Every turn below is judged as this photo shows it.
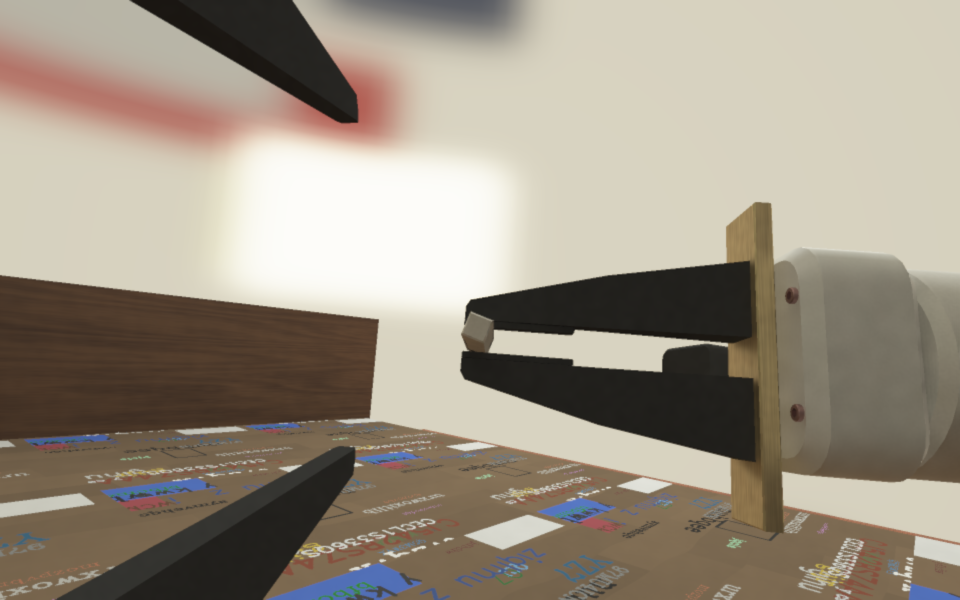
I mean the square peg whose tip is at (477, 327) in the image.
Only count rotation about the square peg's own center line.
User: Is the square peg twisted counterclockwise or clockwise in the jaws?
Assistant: Clockwise

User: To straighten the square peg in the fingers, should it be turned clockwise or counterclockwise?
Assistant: Counterclockwise
